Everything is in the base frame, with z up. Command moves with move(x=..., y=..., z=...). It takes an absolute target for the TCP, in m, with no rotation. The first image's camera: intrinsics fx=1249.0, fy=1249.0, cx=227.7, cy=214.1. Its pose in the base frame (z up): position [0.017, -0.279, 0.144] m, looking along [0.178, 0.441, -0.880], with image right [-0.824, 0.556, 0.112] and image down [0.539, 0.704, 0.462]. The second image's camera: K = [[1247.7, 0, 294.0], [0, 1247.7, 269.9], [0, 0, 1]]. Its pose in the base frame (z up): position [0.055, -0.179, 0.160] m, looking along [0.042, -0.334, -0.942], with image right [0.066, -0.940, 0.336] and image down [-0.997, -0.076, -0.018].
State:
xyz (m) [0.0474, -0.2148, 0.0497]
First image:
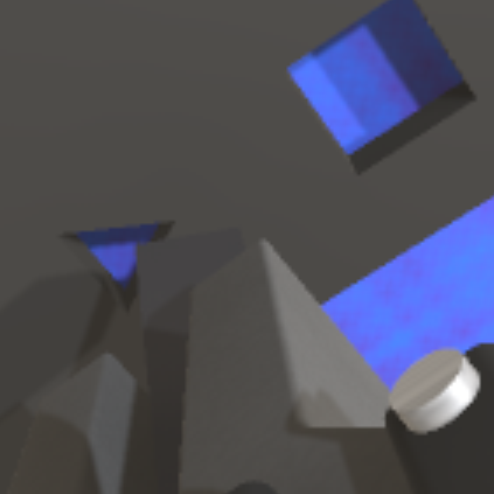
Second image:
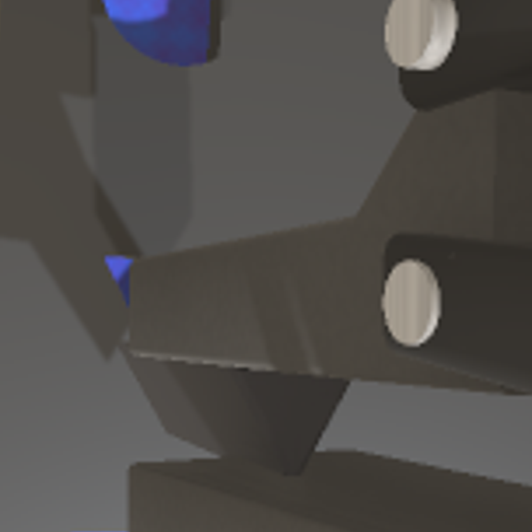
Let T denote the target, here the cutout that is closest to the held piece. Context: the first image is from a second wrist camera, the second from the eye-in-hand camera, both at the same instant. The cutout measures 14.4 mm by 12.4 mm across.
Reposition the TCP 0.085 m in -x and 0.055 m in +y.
move(x=-0.0376, y=-0.1598, z=0.0497)
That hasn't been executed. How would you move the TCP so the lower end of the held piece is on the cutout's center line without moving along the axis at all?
move(x=0.0567, y=-0.2155, z=0.0497)
